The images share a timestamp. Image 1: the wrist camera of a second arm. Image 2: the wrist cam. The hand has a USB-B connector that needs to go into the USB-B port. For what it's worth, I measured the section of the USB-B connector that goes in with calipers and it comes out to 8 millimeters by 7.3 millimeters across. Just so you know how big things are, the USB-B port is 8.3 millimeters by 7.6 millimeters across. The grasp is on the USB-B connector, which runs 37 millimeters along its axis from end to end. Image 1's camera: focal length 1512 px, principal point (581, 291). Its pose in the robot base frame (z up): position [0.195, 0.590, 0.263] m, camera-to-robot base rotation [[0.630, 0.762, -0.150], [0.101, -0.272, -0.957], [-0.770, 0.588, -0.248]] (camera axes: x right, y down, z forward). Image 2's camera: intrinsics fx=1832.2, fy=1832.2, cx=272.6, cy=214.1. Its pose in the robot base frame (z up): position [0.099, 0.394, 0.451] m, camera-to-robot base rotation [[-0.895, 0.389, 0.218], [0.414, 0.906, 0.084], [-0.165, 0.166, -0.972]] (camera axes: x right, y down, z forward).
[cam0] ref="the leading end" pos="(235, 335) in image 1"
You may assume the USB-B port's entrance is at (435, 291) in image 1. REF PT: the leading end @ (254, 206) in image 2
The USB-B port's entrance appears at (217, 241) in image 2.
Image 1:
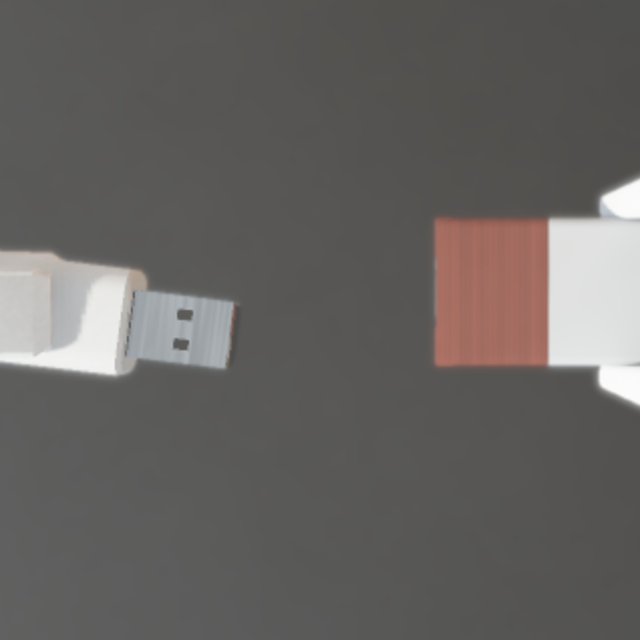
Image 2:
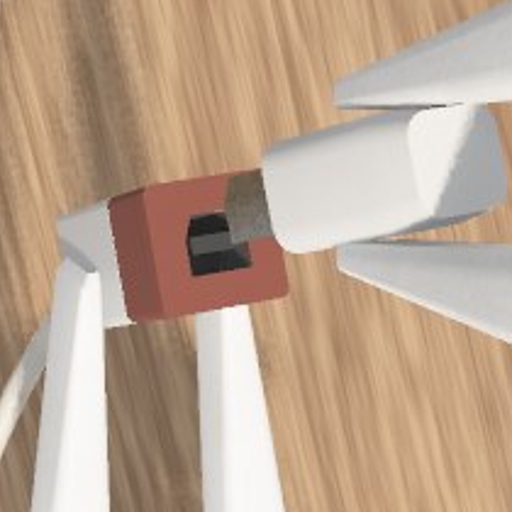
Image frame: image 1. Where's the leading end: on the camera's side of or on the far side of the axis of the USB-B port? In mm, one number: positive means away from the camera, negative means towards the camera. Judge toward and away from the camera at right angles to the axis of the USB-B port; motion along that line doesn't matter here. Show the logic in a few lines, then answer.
Image 1: leading end at (235, 335), USB-B port at (435, 291)
Image 2: leading end at (254, 206), USB-B port at (217, 241)
Let g be the gap along the axis, d the offset away from image 1's camera, and s the offset downward in image 1
s ≈ 5.2 mm
In image 1 it looks 24.3 mm out along the axis: 1.0 g + 0.01 d = 24.3
In image 2 it looks -2.9 mm across the axis (down is positive): -1.0 d - 0.05 s = -2.9
Solving: g = 24.3 mm, d = 2.6 mm
=> 2.6
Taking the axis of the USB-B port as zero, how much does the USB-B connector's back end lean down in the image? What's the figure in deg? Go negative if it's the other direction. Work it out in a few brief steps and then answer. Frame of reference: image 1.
Leading end at (235, 335)
20 mm back along its center line: (66, 314)
If it were straight, that would be at (65, 335)
The difference has a component of 21.4 px up in the image
At about 8.35 px/mm, that's 21.4 / 8.35 = 2.6 mm
Its back end leans asin(2.6 / 20) = 7° that way, so its leading end points down in the image
=> -7
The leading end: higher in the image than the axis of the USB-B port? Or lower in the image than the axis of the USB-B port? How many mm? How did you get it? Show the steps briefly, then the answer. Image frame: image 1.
Leading end at (235, 335), USB-B port at (435, 291)
Gap along the axis ≈ 24.2 mm
Pushed straight in, it lands at (435, 334)
Its miss has a component of 42.9 px down in the image
Scale that way ≈ 8.19 px/mm
Offset = 42.9 / 8.19 = 5.2 mm
=> 5.2 mm lower
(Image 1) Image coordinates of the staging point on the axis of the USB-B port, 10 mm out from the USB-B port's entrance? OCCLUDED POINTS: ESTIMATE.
(352, 291)
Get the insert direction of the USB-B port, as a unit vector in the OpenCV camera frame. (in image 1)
[0.99, 0.00, 0.10]
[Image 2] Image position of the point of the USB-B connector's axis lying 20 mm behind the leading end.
(356, 183)
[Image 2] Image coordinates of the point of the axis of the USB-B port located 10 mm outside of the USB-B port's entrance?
(249, 234)
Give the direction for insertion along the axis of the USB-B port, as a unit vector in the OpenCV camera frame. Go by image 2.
[-0.42, 0.11, 0.90]
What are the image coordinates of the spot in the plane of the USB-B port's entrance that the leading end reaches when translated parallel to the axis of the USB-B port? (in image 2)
(174, 228)
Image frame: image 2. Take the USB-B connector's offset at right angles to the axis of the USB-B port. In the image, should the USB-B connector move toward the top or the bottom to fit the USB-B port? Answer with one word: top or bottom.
bottom
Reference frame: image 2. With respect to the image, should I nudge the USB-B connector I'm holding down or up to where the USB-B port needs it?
down
